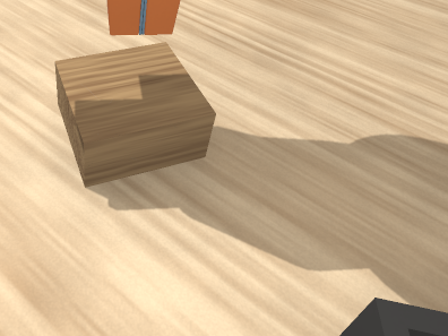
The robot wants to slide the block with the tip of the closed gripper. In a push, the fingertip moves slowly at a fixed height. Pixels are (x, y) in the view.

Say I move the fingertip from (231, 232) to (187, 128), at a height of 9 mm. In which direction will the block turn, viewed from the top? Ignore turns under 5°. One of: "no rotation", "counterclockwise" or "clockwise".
counterclockwise
